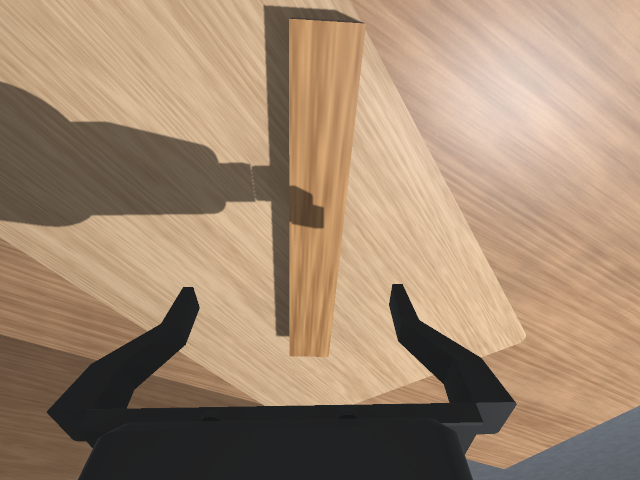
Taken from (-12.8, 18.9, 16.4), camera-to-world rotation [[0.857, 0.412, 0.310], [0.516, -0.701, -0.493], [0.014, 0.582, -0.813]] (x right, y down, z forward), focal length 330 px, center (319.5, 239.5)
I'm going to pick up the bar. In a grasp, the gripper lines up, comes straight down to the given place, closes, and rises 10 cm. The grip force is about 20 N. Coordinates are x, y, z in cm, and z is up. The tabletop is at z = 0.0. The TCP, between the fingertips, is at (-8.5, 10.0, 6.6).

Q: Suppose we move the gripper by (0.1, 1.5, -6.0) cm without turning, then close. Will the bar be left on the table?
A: No

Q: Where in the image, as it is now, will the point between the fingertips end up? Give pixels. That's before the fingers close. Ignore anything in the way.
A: (313, 199)

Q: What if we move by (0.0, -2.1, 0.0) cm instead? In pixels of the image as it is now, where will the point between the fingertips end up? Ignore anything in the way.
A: (271, 325)

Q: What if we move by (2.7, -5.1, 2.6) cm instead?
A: (288, 428)

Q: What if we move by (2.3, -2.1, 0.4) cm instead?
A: (315, 349)

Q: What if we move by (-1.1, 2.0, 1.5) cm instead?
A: (292, 279)
